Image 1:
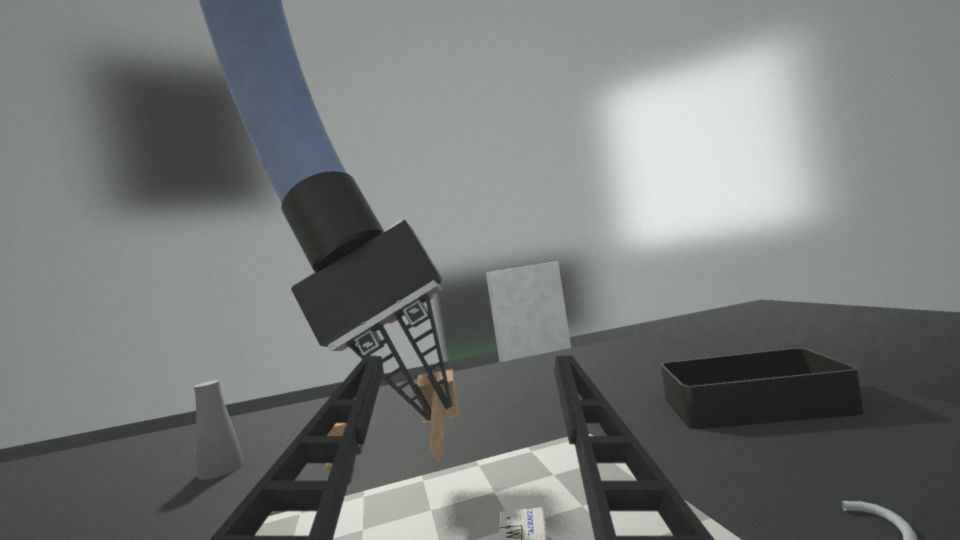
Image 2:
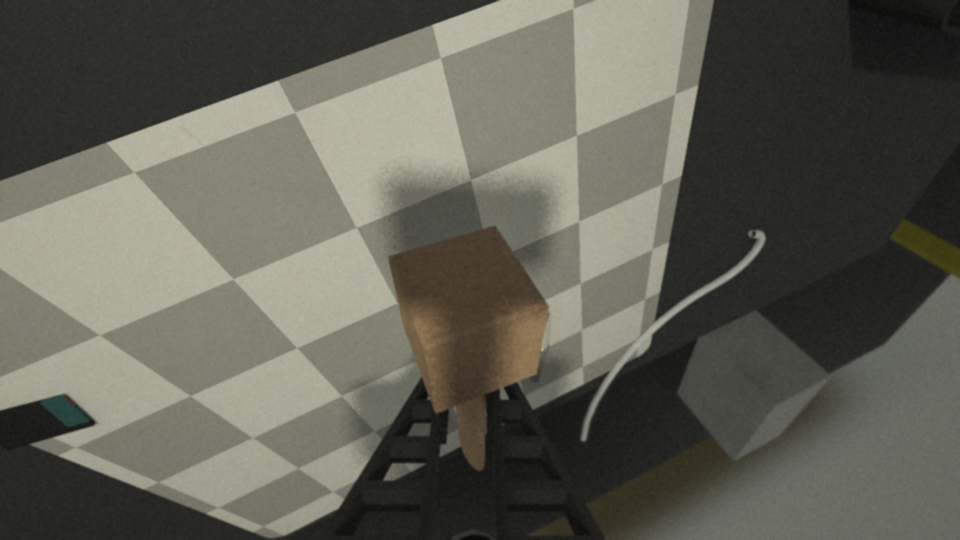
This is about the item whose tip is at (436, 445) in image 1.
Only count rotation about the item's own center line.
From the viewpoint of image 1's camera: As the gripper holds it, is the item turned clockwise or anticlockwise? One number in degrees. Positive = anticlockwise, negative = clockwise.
-23
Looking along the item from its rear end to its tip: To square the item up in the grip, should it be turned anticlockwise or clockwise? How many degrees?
23° clockwise
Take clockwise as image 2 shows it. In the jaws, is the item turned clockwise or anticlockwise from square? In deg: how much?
23° anticlockwise
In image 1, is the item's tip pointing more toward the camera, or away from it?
Toward
